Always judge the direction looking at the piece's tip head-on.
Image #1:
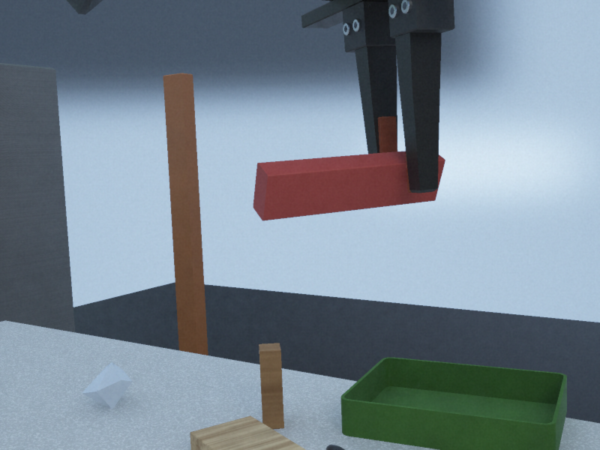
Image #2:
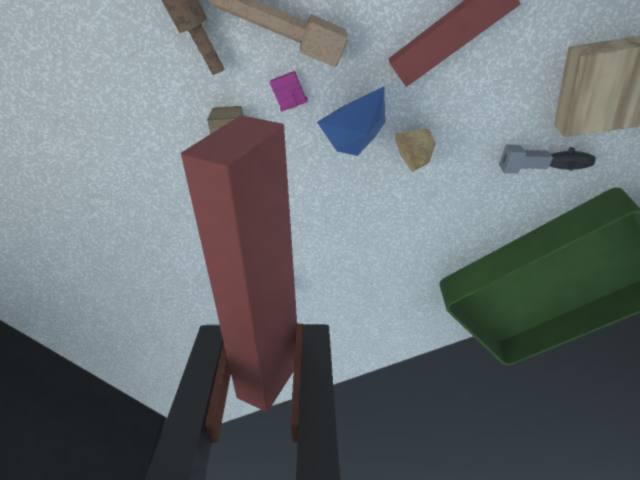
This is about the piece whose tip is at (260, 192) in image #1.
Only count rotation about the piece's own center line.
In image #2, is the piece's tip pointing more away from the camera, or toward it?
toward
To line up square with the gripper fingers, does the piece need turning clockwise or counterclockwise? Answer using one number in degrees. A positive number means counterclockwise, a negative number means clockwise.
26.5
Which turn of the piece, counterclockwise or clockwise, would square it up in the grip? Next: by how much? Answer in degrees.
counterclockwise, 26.5°
